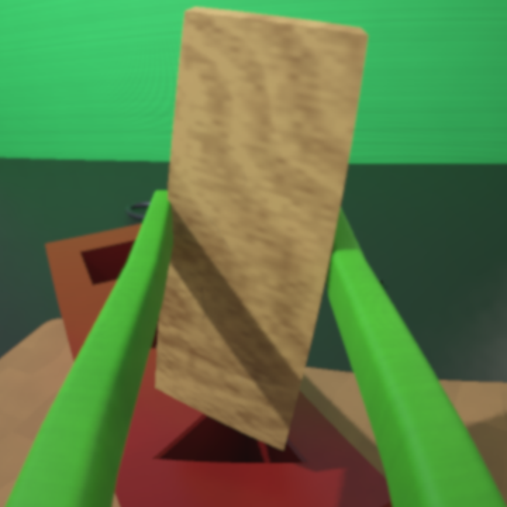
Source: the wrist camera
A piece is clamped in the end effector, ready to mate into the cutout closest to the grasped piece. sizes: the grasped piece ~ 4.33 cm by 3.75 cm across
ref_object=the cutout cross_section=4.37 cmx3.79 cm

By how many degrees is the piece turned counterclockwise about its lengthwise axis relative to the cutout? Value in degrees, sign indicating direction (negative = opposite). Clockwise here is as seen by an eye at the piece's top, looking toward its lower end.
-25
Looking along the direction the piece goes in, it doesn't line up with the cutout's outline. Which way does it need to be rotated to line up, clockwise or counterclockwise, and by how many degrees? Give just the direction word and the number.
counterclockwise 25
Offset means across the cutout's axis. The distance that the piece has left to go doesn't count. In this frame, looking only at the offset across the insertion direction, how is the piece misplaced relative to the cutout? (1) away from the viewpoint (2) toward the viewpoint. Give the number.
1
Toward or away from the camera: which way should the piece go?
Toward the camera
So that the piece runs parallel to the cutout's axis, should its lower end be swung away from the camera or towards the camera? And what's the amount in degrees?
1 degree towards
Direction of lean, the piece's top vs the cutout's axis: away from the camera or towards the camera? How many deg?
1 degree towards
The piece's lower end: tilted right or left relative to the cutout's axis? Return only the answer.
left
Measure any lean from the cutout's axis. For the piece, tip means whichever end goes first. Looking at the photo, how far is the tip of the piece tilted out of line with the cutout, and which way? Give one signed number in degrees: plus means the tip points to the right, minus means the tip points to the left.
-11°
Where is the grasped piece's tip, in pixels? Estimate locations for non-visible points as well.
[237, 399]
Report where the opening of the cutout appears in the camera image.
[233, 432]
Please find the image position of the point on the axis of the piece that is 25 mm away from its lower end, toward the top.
[247, 335]
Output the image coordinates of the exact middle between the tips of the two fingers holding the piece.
[244, 211]
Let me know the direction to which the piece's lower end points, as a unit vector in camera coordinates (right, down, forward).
[-0.11, 0.97, 0.23]
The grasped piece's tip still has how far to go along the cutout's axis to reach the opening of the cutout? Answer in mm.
13.4 mm
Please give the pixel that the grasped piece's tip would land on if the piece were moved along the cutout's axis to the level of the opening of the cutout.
[240, 428]
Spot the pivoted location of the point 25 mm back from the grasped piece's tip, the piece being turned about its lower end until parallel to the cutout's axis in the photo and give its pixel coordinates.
[230, 334]
